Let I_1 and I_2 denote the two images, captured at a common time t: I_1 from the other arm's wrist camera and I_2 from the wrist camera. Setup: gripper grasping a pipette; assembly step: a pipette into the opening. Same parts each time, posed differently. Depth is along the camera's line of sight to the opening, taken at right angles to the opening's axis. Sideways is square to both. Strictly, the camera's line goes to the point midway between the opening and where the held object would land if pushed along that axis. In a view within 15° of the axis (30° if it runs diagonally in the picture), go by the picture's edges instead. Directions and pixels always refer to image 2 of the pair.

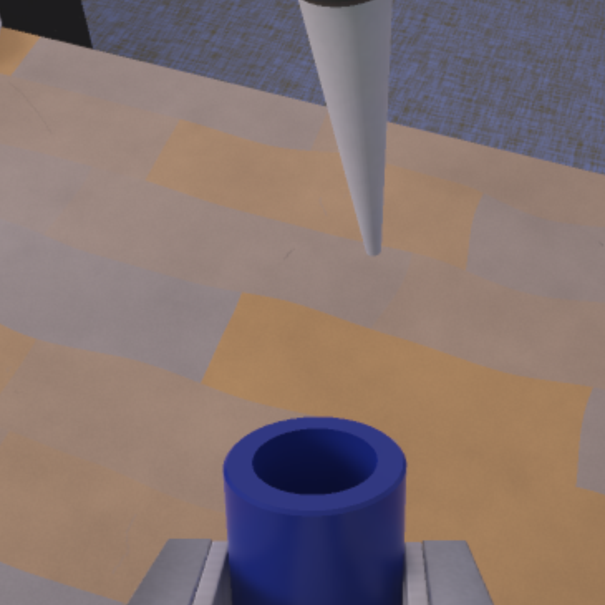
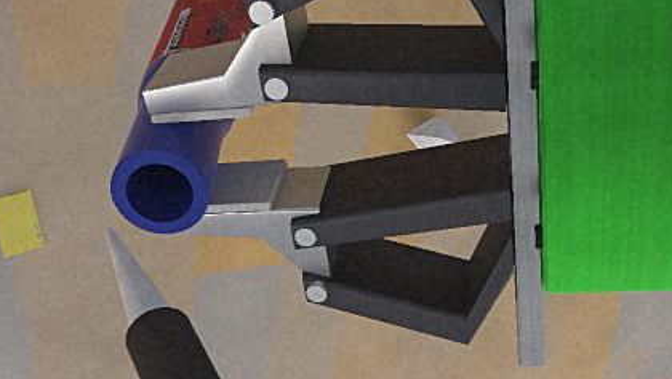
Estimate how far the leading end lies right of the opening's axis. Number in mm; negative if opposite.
-7
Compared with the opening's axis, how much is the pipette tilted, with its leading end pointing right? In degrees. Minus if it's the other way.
-24
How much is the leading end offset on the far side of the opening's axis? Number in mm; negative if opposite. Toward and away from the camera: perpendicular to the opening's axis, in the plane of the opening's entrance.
-3
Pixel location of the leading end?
(109, 231)

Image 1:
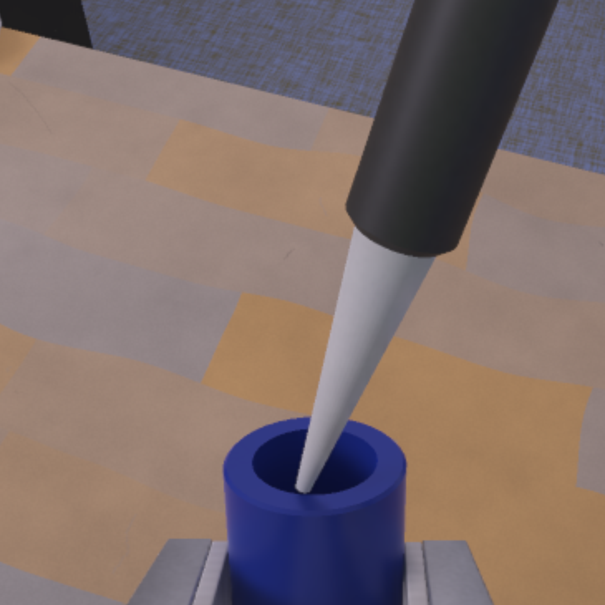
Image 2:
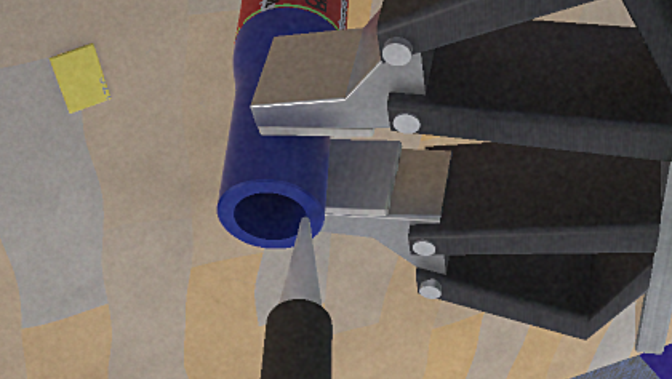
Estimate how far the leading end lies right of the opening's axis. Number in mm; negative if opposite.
+6
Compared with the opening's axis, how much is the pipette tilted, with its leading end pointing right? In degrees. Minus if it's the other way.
0
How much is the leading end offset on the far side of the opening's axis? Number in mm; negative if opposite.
-1
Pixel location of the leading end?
(305, 220)

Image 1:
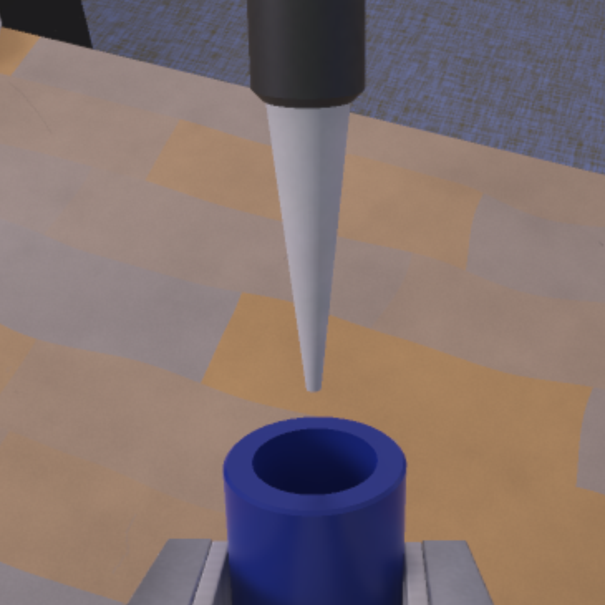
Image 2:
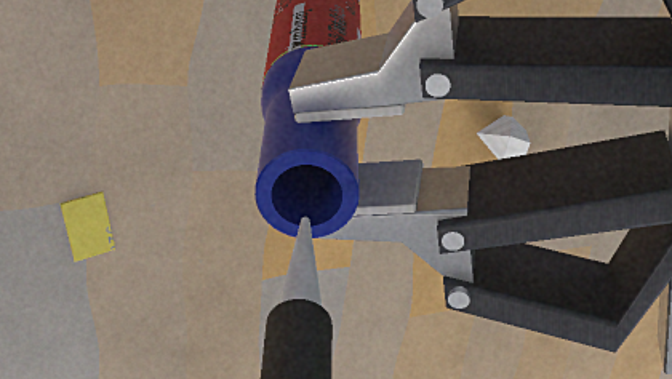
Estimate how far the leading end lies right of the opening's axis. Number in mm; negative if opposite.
0
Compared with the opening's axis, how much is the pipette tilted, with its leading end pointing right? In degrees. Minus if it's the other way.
0
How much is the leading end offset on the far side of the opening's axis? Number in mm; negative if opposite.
0
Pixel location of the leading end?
(305, 220)
